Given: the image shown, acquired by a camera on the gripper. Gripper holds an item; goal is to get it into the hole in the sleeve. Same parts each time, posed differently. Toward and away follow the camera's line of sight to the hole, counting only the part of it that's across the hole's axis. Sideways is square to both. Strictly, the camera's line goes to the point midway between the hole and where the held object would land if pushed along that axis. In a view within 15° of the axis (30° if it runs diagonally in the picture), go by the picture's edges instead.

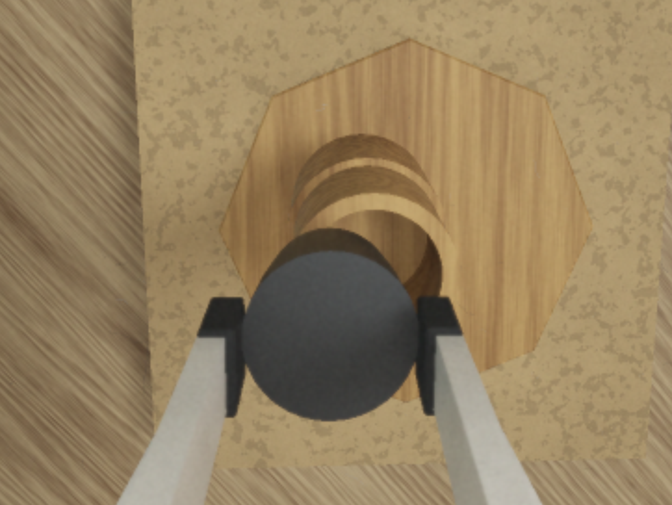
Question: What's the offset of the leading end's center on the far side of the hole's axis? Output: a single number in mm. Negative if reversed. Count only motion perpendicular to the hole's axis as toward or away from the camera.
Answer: 1
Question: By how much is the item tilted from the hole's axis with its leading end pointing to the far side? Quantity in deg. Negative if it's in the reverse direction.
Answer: 2.8
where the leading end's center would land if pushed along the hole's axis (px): (329, 284)

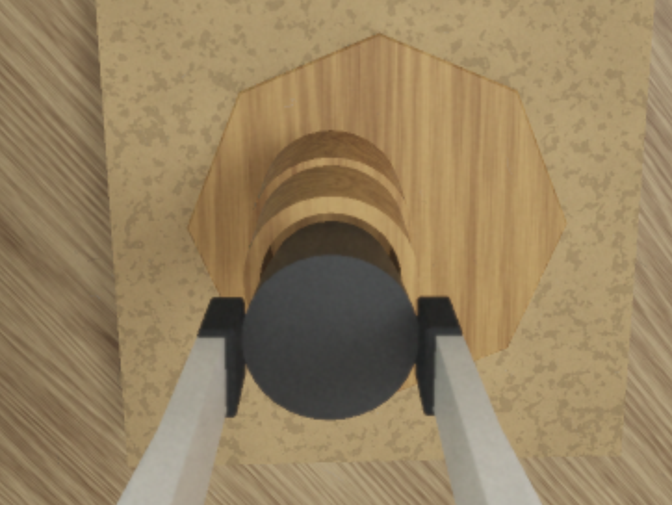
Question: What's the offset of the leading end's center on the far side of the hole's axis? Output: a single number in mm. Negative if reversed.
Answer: 0
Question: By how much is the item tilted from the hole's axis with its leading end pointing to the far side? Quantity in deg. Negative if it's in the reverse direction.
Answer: 0.0
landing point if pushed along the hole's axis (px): (331, 280)

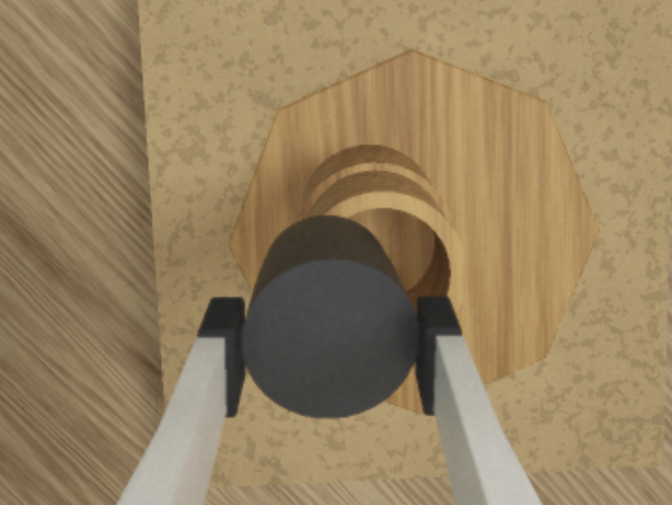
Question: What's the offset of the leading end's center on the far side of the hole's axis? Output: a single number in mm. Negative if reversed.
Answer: -3
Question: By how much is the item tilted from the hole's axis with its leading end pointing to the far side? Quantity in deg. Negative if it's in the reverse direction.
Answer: -8.1
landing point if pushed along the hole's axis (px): (326, 267)

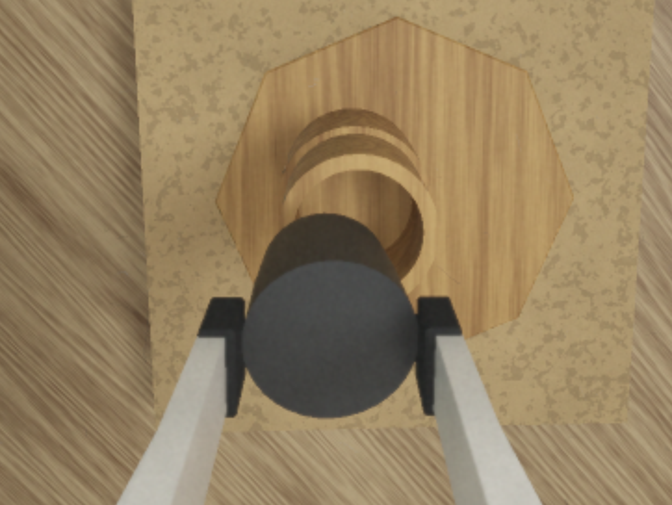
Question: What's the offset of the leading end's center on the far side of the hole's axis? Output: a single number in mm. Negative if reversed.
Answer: 4
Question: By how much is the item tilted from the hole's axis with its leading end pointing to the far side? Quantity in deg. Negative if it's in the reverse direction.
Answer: -6.7
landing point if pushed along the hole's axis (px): (325, 250)

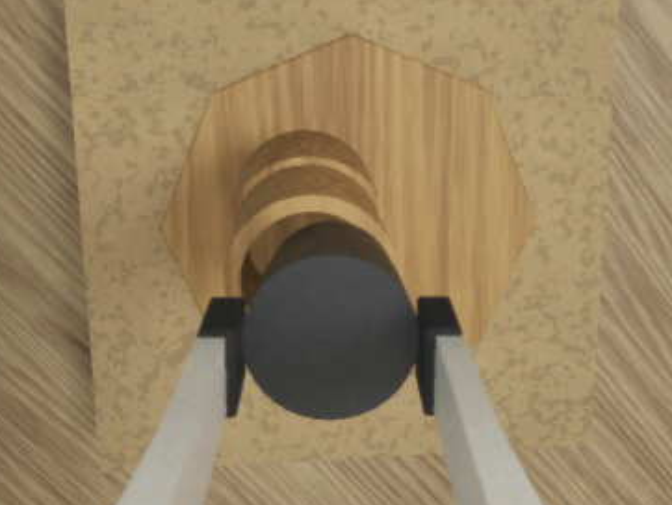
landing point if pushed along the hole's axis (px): (330, 278)

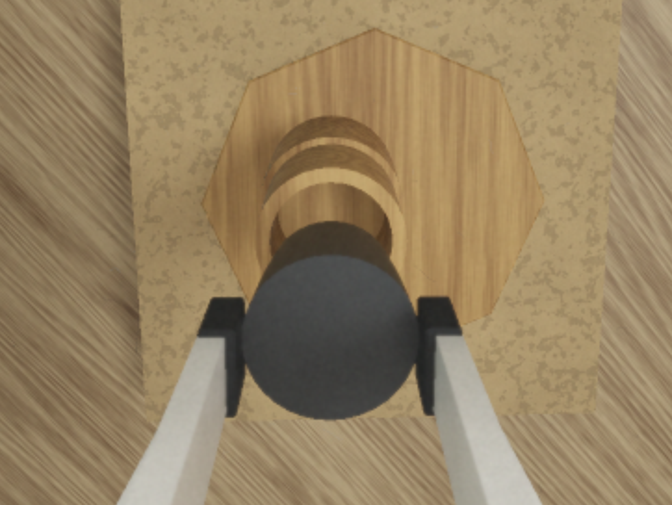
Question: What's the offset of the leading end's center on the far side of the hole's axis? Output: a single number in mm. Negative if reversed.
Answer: 0
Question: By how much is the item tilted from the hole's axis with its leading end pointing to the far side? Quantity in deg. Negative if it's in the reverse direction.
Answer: 0.0
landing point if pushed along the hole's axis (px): (331, 242)

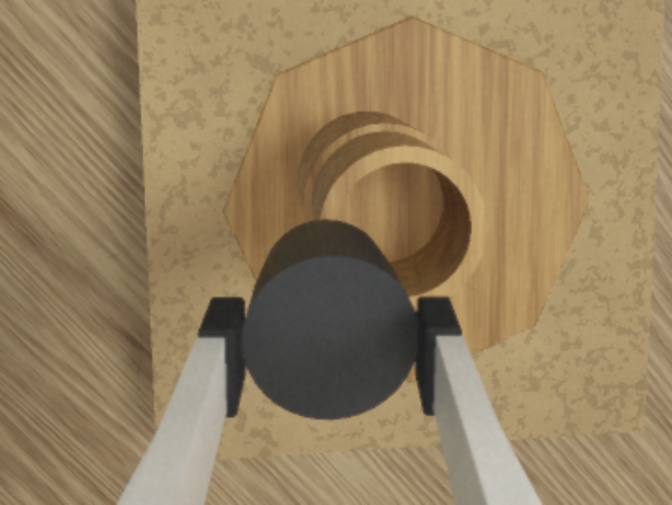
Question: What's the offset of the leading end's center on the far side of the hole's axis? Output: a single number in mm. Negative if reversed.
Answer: 1
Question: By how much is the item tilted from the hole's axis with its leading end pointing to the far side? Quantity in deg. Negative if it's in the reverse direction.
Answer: -3.7
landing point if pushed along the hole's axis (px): (323, 273)

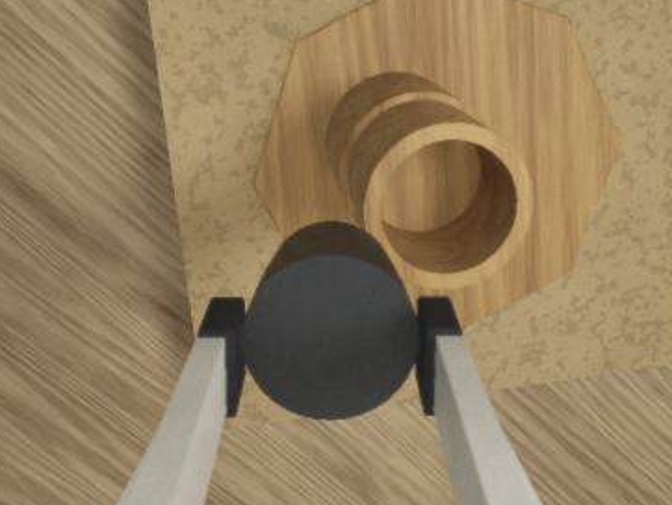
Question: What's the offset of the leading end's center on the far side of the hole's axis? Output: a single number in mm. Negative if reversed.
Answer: 2
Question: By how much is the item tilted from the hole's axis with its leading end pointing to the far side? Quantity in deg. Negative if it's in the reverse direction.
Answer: 3.9
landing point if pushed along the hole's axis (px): (330, 278)
